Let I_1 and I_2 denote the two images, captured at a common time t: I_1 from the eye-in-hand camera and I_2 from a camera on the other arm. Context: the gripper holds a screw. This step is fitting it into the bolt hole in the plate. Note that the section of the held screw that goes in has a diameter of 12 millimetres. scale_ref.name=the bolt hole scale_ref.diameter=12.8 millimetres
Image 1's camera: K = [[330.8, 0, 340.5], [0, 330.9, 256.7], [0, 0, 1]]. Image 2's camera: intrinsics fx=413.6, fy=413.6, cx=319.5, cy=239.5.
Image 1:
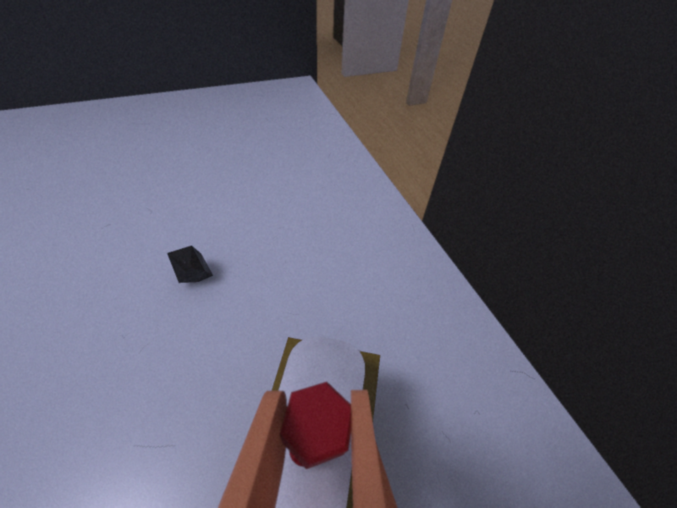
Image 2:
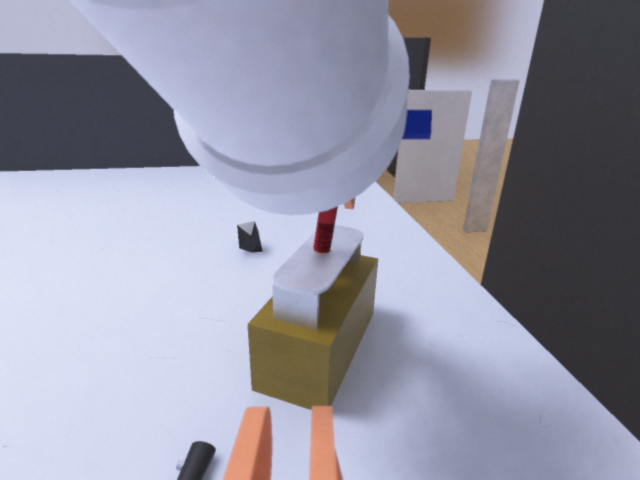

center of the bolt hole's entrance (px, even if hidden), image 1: (305, 437)
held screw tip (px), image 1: (304, 449)
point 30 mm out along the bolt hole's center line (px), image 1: (302, 417)
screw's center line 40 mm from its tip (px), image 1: (316, 425)
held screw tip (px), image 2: (321, 249)
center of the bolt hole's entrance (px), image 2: (323, 249)
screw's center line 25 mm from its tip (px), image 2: (327, 215)
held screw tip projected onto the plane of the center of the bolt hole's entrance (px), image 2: (321, 252)
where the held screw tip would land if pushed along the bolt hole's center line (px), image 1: (304, 450)

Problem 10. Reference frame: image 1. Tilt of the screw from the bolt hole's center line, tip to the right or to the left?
left

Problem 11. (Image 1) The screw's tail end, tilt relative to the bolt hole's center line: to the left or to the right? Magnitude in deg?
right, 7.1 degrees

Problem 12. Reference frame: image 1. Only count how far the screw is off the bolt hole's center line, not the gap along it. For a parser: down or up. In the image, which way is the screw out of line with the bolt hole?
down

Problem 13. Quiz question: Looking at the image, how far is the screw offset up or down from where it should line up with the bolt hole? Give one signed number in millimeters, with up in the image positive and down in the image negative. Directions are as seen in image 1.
-4.4 mm

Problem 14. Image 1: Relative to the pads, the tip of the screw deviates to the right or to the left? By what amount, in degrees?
left, 10.4 degrees

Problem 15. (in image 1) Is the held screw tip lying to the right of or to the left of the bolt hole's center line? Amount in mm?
left, 0.2 mm

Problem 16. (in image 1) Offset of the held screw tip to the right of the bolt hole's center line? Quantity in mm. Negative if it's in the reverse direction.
-0.2

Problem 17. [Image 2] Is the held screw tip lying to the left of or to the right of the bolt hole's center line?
left

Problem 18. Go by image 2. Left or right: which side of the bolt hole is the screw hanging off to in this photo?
left
